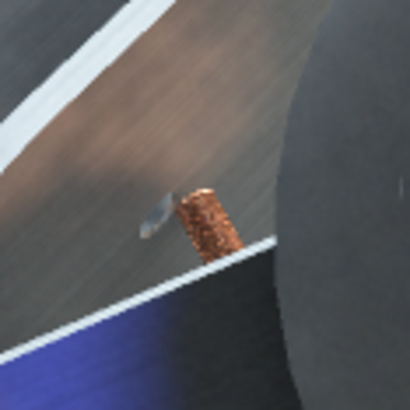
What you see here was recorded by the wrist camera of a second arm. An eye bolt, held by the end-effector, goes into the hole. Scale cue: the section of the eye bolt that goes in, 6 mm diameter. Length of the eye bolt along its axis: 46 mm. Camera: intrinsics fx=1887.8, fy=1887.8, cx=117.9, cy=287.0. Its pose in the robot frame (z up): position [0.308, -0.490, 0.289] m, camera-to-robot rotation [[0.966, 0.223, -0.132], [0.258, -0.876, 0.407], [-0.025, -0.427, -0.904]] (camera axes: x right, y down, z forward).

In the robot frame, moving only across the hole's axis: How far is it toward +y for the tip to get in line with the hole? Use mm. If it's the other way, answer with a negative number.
-4.7

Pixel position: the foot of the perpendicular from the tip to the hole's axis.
(168, 223)

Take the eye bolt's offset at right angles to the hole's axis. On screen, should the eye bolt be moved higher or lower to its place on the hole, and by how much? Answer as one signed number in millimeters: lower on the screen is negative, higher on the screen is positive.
-4.4 mm

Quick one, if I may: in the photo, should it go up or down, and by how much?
Down, 4.4 mm

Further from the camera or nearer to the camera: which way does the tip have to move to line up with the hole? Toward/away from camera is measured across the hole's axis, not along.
nearer

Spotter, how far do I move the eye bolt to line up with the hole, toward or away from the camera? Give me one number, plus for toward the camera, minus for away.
+3.3 mm

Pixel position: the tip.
(194, 201)

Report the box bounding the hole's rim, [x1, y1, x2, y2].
[142, 195, 175, 235]

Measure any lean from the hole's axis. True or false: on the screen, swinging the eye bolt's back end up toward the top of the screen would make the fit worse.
False

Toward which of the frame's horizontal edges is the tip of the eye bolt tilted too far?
Toward the top edge

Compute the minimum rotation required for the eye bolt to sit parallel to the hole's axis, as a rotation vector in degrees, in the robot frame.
[0, 0, 22]

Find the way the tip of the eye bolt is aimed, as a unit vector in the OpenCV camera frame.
[-0.43, -0.81, 0.40]

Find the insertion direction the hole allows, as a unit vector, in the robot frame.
[-0.89, 0.46, 0.00]

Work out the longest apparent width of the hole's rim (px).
49

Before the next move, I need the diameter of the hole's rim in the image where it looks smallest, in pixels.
15

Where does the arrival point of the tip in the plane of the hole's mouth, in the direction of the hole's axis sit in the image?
(185, 194)

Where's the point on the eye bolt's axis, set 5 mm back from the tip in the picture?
(211, 231)

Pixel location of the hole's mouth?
(159, 215)

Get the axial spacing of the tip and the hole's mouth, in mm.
1.7

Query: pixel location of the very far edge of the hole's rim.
(165, 219)

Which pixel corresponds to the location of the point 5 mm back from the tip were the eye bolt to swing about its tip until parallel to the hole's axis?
(222, 223)

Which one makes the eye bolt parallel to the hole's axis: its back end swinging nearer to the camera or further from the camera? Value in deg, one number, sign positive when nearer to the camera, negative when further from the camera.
-9
